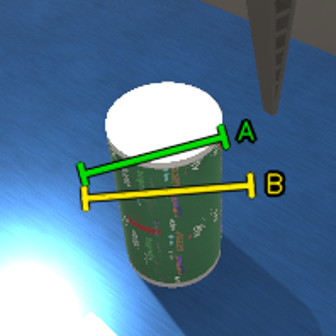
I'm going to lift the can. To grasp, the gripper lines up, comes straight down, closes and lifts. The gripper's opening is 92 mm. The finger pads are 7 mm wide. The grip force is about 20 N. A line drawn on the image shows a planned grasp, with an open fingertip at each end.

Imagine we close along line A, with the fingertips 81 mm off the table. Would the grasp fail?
No
